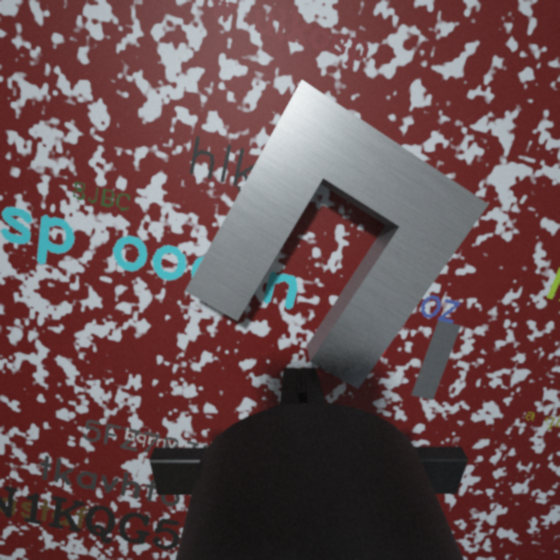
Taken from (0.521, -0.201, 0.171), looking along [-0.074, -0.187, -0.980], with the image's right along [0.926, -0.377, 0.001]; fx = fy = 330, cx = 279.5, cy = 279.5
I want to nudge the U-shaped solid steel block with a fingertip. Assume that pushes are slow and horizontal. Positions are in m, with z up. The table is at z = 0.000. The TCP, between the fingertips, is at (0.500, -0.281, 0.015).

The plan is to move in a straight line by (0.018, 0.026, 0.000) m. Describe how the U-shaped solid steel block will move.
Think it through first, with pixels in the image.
The push goes from (299, 375) to (314, 317).
In the image, it goes mostly up.
The center of mass is at (336, 235).
The push's line passes through the center of mass.
Pushing up, through the center of mass, slides it with almost no turn.
Answer: It slides along with almost no turn.
